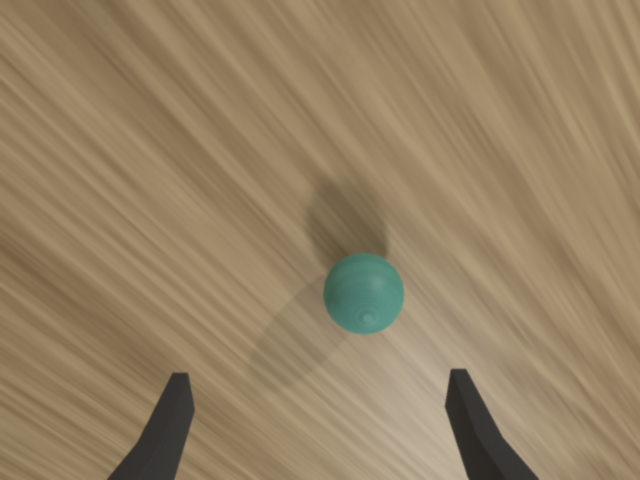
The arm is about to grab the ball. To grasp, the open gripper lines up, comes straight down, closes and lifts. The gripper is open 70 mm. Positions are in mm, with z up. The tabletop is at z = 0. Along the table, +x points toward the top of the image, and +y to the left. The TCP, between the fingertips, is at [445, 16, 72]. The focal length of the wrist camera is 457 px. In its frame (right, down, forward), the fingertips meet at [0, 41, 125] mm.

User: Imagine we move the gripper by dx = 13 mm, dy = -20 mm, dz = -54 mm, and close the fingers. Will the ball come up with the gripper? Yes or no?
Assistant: No

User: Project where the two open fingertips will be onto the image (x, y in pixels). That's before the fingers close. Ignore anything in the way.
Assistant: [276, 254] and [468, 252]

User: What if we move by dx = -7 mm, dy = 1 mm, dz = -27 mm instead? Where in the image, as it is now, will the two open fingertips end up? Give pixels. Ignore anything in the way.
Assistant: [212, 345] and [422, 343]

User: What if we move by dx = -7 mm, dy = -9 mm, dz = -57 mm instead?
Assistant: [252, 294] and [430, 292]

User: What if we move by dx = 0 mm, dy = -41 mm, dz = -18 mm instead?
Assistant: [338, 346] and [563, 343]

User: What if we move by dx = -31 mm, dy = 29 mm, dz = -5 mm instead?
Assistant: [114, 451] and [337, 448]
